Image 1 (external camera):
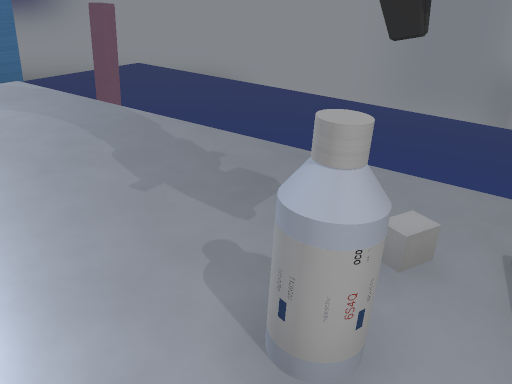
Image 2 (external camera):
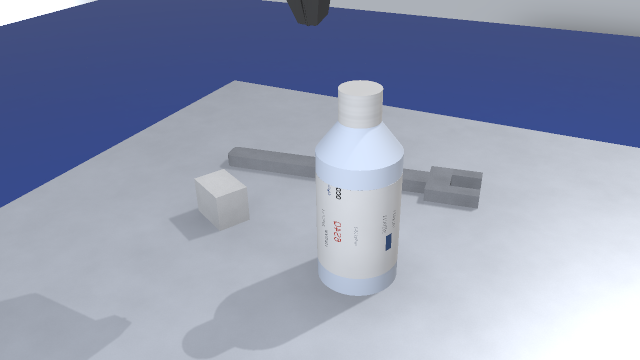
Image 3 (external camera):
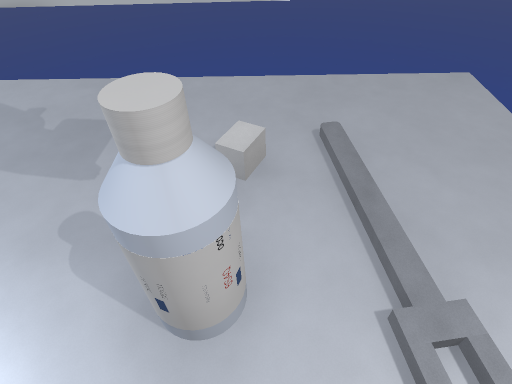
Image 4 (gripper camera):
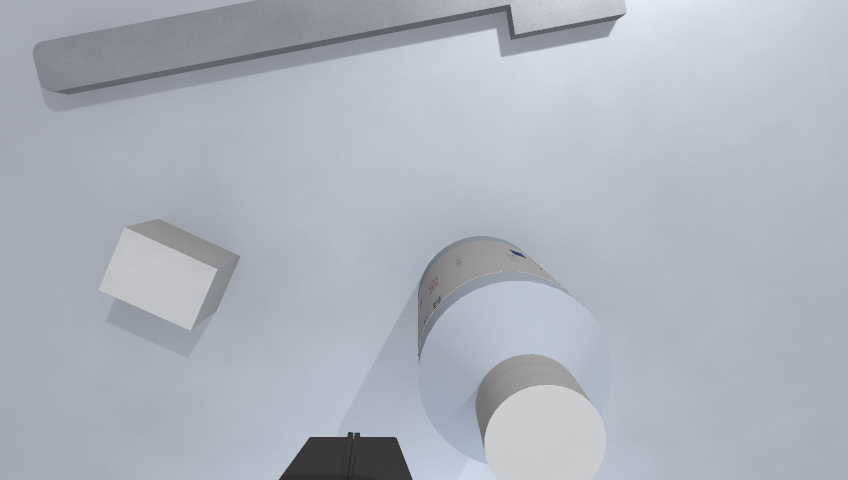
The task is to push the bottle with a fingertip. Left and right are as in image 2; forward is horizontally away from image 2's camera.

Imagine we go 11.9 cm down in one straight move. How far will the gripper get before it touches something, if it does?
About 9.1 cm
